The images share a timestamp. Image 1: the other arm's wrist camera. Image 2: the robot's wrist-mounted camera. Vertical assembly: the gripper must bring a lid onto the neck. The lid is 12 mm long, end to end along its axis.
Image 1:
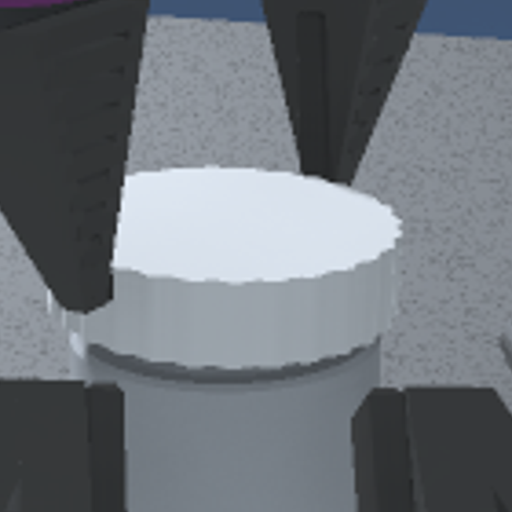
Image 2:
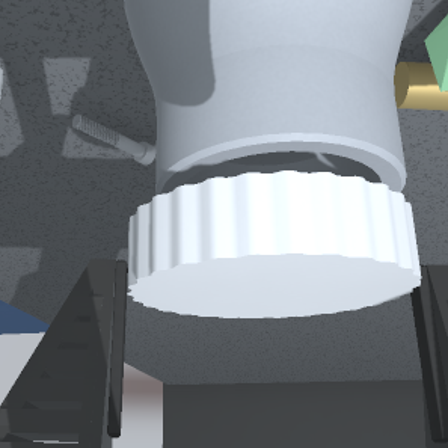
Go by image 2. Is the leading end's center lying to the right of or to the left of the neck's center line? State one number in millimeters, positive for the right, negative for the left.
-2

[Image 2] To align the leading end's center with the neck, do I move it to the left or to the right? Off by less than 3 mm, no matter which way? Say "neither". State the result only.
neither

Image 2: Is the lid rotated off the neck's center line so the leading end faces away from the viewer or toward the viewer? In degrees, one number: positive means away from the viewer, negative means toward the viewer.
-2

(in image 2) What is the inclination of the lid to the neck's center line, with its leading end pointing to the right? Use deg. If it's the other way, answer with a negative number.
0

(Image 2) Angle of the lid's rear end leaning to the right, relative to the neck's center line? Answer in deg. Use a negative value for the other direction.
0

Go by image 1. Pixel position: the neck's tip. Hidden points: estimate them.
(223, 327)

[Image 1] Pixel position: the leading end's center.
(220, 301)

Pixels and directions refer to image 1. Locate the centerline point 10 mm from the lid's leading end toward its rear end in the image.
(222, 234)

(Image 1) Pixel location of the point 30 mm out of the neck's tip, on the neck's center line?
(221, 126)

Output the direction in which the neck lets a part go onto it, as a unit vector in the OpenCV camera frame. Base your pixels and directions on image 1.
[0.06, 0.94, 0.32]

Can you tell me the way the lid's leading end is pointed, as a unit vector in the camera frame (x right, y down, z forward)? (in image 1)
[0.03, 0.94, 0.34]

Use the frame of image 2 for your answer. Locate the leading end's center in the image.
(265, 226)

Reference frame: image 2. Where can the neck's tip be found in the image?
(277, 198)

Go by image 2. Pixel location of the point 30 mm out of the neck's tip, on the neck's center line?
(287, 367)

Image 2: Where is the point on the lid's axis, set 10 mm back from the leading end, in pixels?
(268, 281)

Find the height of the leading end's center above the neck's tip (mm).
5

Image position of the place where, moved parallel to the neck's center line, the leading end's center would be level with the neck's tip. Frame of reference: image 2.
(264, 201)

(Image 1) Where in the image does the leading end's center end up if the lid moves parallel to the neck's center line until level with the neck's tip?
(221, 333)
